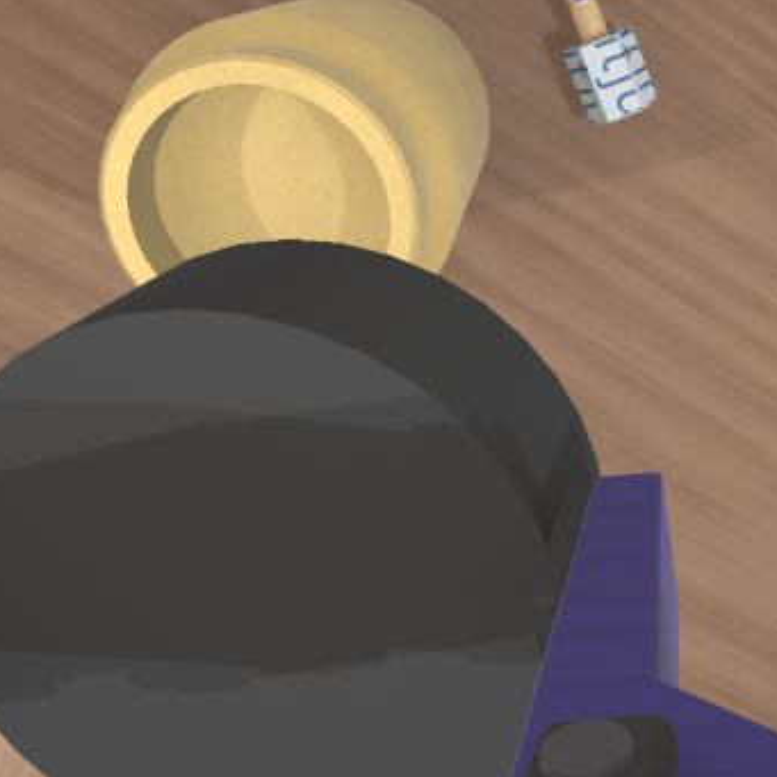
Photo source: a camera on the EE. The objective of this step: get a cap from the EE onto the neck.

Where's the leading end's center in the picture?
(337, 504)

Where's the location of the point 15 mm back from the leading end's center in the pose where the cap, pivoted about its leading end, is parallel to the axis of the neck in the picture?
(306, 581)

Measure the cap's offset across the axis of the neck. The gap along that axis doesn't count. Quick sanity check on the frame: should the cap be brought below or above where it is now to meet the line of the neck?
Above

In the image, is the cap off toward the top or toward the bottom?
Bottom

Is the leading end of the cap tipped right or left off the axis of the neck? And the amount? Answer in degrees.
Right, 10°

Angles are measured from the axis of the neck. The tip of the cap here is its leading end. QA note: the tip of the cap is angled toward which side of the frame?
Right

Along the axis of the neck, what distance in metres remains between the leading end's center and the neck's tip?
0.0842 m

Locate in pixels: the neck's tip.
(261, 212)

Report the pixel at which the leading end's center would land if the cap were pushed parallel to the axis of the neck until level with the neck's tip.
(431, 274)

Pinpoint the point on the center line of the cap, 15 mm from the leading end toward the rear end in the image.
(271, 586)
